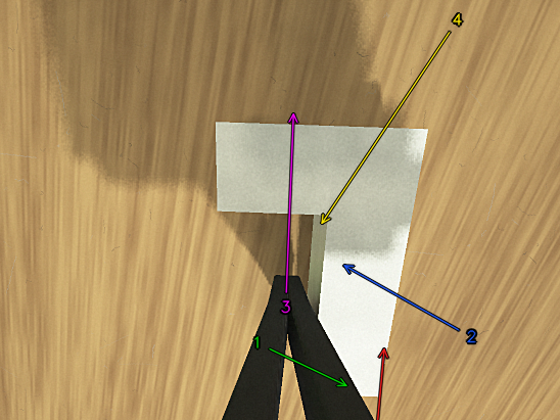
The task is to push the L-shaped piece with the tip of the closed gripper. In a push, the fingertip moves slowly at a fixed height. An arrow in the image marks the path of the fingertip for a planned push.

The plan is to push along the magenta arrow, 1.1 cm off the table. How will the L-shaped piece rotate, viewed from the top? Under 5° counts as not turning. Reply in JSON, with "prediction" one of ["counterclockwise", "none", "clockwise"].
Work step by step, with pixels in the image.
The push goes from [286, 292] to [293, 114].
In the image, it goes mostly up.
The center of mass is at [330, 239]. Projected to the push's height, it's at [328, 235].
The push's line passes left of the center of mass.
Pushing up, left of the center of mass, turns it clockwise.
Answer: {"prediction": "clockwise"}
